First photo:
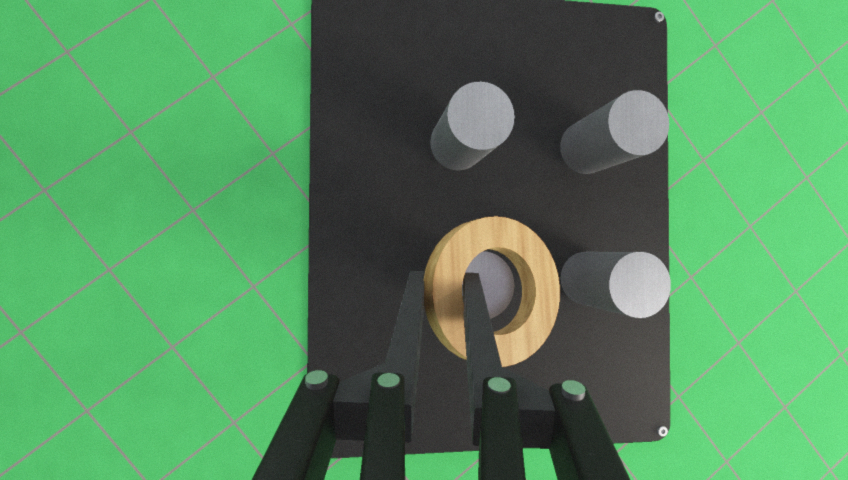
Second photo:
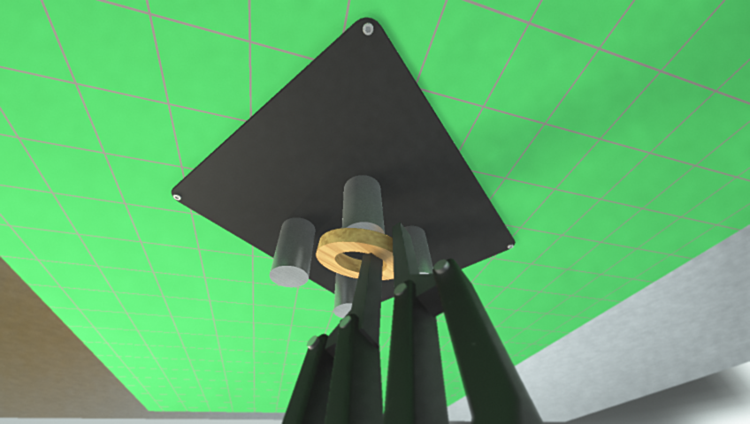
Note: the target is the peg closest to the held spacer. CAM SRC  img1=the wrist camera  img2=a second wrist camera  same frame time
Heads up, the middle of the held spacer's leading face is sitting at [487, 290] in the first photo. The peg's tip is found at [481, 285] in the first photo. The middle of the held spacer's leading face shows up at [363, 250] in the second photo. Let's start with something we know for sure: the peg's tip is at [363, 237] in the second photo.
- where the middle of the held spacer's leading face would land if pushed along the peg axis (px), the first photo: [480, 288]

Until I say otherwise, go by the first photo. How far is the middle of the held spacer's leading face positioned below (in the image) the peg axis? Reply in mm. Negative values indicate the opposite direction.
0.9

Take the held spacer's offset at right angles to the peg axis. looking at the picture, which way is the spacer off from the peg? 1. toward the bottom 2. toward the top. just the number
1
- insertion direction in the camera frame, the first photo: [-0.13, 0.02, 0.99]
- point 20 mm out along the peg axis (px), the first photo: [496, 290]

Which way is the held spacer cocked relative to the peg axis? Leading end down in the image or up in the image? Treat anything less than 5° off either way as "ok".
down

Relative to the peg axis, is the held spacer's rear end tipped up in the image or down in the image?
up
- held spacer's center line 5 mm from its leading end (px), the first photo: [495, 290]
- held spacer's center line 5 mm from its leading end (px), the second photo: [361, 258]

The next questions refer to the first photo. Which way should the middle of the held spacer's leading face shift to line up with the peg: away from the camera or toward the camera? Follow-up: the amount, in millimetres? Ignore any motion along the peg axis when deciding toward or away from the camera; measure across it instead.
away, 0.1 mm
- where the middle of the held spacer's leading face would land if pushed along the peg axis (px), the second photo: [362, 236]

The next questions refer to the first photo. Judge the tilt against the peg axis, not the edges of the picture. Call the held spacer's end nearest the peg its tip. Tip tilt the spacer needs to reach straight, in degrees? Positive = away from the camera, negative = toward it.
+15°

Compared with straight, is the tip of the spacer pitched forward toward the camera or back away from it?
The tip is pitched forward toward the camera.
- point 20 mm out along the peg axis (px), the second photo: [364, 265]
